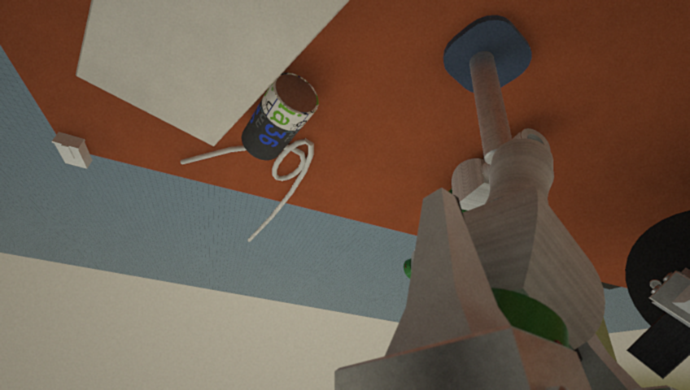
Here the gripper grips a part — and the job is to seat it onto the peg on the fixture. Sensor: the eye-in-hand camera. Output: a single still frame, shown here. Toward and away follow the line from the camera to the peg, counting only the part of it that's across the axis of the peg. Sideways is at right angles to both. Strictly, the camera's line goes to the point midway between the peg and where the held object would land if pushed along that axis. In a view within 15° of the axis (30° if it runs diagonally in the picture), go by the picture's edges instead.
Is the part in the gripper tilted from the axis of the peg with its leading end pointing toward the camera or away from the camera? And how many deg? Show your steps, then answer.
If it were straight, the part would be seen about 55° from end-on
It's seen about 31° from end-on
Its back end leans 55 - 31 = 24° toward the camera, so its leading end points away from the camera
Answer: away, 24°
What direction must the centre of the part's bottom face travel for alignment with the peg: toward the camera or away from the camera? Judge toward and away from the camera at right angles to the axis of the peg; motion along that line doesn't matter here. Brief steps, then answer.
Leading end at [521, 162], peg at [499, 158]
Gap along the axis ≈ 5.2 mm
Pushed straight on, it lands at [518, 150]
Its miss has a component of 3.4 px toward the camera
Scale that way ≈ 1.61 px/mm
Offset = 3.4 / 1.61 = 2.1 mm
Answer: away
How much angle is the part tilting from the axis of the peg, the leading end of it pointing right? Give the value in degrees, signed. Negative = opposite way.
9
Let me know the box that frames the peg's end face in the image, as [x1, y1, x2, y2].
[486, 150, 513, 165]
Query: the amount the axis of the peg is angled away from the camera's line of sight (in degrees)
54°
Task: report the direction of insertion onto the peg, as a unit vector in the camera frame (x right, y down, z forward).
[0.09, -0.85, 0.52]
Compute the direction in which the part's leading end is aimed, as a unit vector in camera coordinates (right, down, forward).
[0.43, -0.59, 0.69]
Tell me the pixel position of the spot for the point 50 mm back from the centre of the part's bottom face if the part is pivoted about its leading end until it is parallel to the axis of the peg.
[554, 306]
